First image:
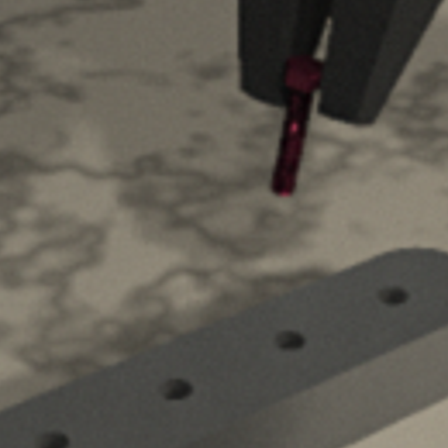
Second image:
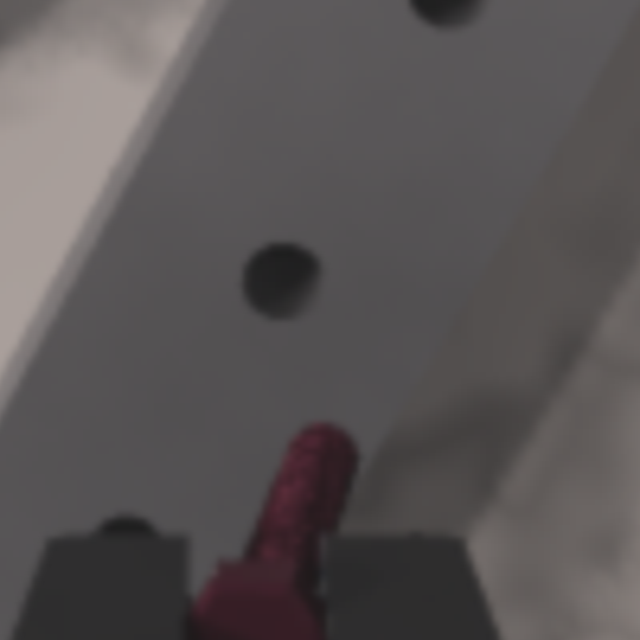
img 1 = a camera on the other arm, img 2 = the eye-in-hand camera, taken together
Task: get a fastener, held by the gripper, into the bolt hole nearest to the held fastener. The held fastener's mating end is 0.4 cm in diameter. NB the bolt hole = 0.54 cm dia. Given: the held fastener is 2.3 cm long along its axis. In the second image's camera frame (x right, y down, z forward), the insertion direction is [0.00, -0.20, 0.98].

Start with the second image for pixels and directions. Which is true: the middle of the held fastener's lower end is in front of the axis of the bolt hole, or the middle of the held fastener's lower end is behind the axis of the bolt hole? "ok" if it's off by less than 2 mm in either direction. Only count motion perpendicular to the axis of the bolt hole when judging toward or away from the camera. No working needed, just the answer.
ok

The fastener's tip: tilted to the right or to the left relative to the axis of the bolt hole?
right

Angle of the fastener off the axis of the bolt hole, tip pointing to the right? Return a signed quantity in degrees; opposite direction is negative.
9.6

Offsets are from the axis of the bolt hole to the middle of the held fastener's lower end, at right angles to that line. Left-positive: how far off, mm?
-1.9 mm

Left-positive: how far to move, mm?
1.9 mm

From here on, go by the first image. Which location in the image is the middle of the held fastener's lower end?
(282, 189)

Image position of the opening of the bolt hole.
(288, 340)

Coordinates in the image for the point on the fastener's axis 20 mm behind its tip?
(304, 81)

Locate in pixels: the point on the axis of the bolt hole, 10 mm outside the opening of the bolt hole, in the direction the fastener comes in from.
(290, 289)

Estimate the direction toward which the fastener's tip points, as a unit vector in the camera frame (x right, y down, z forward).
[-0.17, 0.82, 0.54]

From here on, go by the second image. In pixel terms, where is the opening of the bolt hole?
(283, 281)

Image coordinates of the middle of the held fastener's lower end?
(324, 454)

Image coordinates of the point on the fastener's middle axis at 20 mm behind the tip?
(262, 618)

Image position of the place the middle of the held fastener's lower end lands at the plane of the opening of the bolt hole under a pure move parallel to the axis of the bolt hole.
(312, 287)

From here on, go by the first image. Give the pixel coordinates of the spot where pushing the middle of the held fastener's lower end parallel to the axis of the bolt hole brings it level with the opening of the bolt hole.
(279, 336)

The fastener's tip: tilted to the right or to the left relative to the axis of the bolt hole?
left

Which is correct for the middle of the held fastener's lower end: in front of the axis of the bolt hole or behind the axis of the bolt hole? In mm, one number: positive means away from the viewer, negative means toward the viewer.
1.1
